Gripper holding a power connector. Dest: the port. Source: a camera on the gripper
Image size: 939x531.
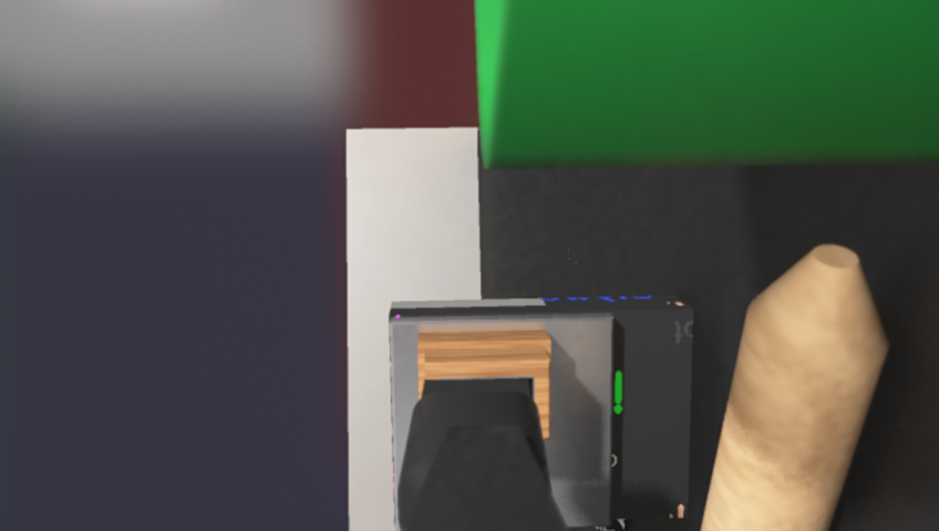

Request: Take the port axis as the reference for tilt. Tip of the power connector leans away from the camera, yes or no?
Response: No

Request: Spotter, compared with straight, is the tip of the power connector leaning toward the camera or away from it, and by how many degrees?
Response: Toward the camera, 3°

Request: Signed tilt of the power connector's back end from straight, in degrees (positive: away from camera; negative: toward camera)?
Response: +3°

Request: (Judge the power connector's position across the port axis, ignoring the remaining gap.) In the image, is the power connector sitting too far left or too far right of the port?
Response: Left

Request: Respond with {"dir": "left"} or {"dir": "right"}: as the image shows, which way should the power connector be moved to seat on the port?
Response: {"dir": "right"}

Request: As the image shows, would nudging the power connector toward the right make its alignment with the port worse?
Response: No

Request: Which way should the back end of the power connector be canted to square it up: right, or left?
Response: It should be canted right.

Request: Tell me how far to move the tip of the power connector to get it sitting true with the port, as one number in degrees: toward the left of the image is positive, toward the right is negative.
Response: 3°

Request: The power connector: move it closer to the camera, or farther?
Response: Farther

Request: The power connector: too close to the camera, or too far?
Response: Too close
